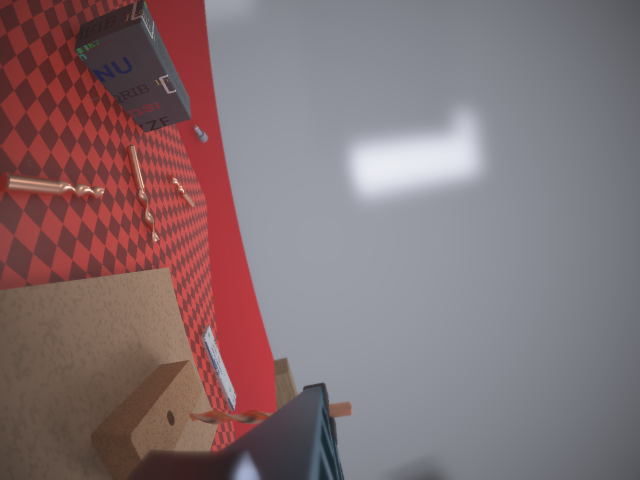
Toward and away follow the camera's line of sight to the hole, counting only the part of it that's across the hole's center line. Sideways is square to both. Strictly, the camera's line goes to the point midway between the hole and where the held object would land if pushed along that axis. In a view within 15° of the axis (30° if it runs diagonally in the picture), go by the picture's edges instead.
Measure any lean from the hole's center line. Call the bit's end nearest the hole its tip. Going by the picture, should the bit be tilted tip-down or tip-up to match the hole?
tip-down
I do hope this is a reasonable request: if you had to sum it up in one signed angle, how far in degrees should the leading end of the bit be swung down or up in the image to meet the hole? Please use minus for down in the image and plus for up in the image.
-9°
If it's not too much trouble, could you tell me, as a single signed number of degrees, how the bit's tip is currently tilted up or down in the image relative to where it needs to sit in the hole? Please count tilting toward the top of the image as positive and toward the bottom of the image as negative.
+9°
